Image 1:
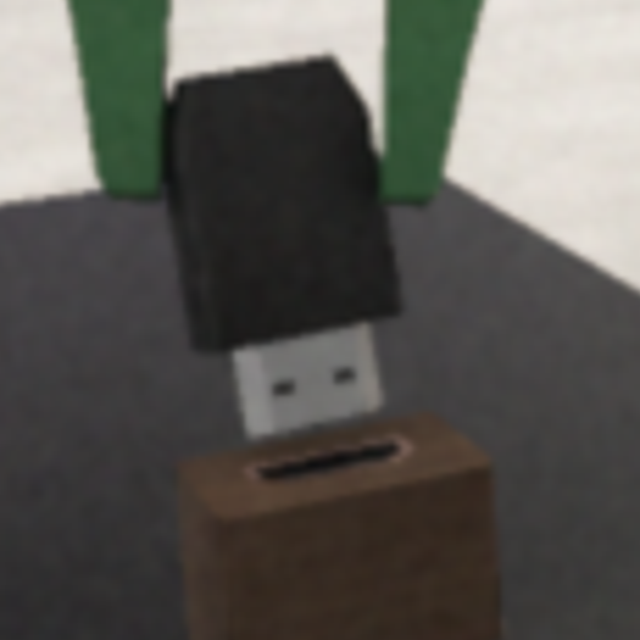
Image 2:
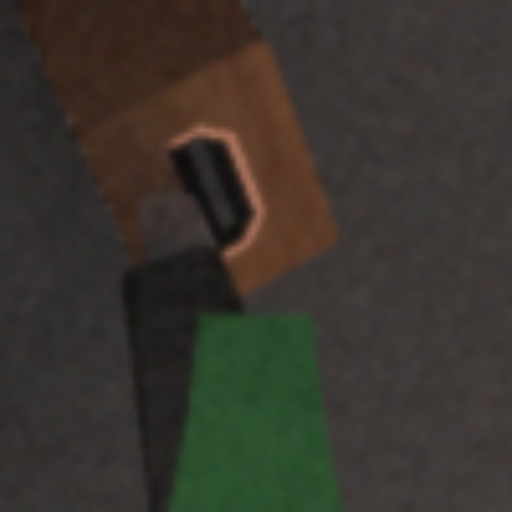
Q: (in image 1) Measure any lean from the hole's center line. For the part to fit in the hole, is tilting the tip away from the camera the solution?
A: Yes
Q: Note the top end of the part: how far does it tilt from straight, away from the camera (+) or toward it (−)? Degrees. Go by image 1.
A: 13.3°
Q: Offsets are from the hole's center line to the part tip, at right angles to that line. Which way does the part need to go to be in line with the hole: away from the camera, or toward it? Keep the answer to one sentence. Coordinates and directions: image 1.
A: It needs to go toward the camera.
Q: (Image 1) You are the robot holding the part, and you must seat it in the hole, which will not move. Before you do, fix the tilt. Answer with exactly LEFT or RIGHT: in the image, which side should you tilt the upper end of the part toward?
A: RIGHT
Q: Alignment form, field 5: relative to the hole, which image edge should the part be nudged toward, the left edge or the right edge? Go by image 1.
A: Right edge
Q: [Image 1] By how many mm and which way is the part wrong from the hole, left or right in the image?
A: 1.4 mm left
